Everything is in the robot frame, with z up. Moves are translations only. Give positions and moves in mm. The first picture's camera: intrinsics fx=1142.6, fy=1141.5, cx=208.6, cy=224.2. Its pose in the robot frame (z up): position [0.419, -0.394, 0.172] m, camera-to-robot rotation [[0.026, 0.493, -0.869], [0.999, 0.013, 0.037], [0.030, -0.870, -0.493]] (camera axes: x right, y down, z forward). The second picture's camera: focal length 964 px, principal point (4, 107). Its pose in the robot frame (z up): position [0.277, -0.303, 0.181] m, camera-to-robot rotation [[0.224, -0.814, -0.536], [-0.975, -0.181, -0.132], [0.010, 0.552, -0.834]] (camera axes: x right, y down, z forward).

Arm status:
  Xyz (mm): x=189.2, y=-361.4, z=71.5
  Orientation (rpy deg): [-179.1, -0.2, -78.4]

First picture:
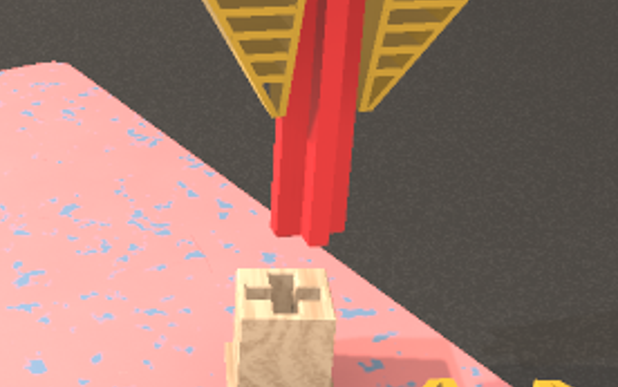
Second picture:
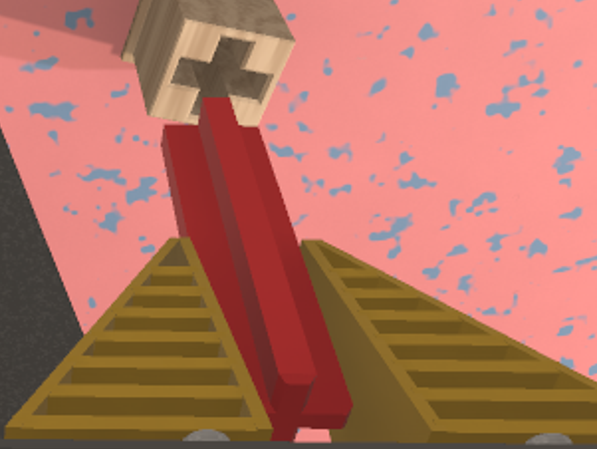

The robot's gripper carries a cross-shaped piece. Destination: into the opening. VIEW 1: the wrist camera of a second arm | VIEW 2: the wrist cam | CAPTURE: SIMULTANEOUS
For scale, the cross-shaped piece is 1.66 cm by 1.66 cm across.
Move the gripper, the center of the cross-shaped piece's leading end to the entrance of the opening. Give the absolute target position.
x=191.9, y=-365.7, z=56.7
